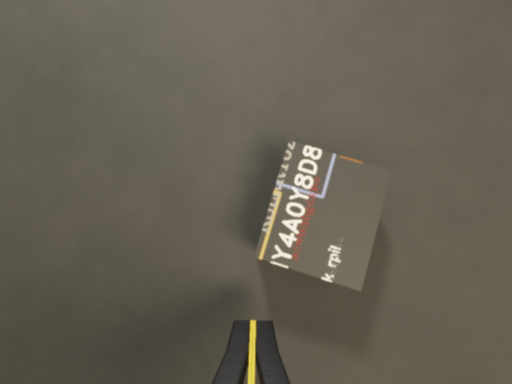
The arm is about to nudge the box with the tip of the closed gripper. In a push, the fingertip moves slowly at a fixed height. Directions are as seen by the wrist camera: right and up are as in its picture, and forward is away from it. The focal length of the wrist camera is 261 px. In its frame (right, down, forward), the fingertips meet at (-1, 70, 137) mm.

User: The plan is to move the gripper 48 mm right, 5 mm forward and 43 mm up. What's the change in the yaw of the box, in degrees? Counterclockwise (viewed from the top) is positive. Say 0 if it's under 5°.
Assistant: 26
